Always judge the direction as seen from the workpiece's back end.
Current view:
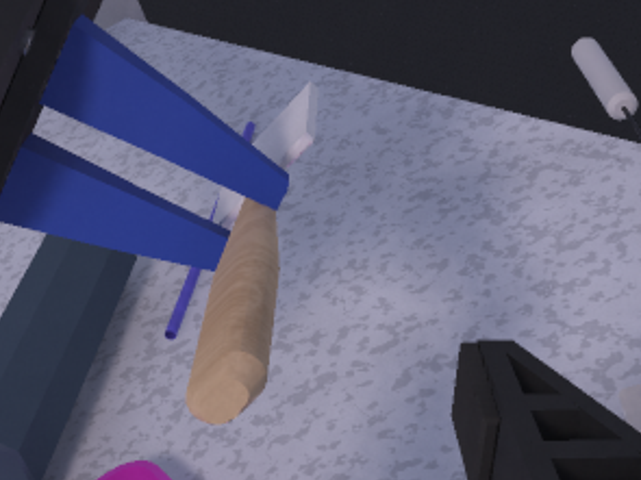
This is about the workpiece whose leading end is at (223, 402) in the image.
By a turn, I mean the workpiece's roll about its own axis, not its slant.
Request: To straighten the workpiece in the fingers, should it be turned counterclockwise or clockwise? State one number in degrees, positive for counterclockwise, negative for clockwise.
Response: -16
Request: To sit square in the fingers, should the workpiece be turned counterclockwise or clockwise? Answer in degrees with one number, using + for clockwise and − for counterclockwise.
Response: 16
